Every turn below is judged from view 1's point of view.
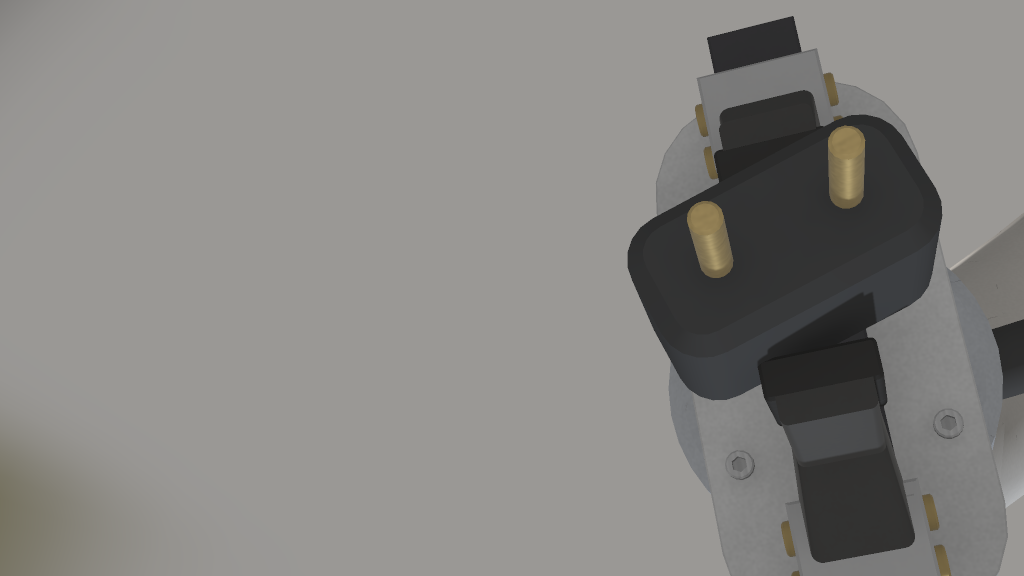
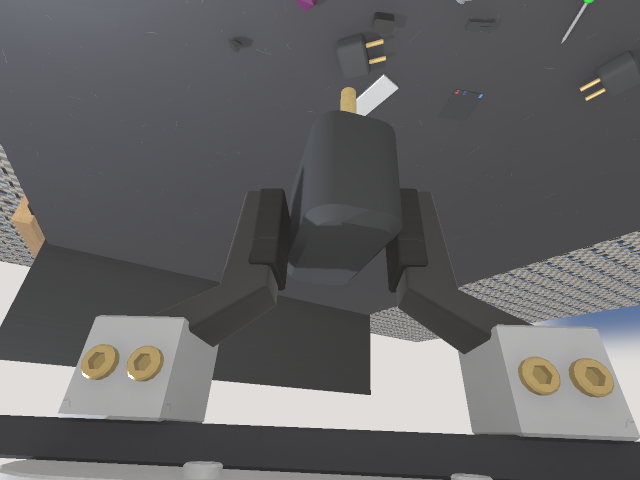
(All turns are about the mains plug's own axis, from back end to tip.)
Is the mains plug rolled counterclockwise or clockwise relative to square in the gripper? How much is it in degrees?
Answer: Counterclockwise, 17°
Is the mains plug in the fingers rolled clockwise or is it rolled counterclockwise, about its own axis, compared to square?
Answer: Counterclockwise
